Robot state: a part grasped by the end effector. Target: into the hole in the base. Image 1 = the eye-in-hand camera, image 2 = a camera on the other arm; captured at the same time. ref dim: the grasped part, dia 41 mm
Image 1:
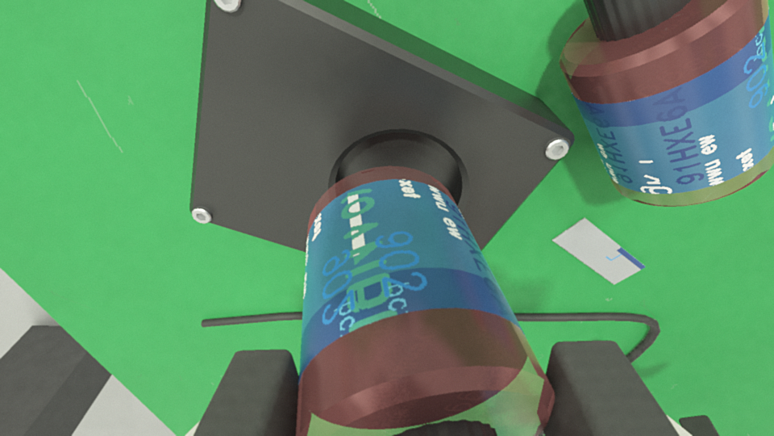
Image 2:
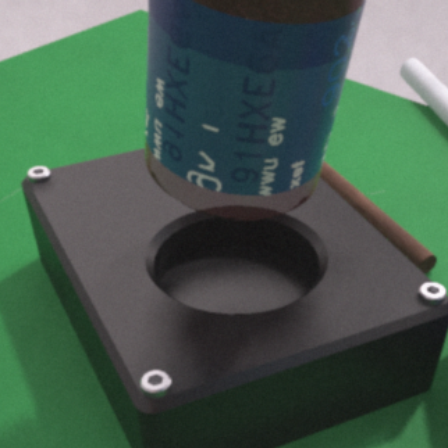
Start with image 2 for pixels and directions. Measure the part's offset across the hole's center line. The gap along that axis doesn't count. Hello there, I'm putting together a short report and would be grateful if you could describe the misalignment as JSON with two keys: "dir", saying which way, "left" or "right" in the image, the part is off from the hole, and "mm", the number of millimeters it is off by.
{"dir": "left", "mm": 1.1}
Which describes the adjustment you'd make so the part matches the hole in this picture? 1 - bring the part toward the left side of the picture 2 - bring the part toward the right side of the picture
2
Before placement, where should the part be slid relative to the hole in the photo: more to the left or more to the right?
It should be slid more to the right.
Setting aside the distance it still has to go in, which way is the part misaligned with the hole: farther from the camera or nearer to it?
Farther
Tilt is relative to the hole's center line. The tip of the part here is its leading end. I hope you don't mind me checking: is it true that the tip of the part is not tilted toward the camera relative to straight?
Yes
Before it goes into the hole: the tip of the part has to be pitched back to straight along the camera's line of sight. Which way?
Toward the lens
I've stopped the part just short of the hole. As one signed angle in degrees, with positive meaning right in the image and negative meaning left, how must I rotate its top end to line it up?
-8°
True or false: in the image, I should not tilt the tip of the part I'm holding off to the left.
True
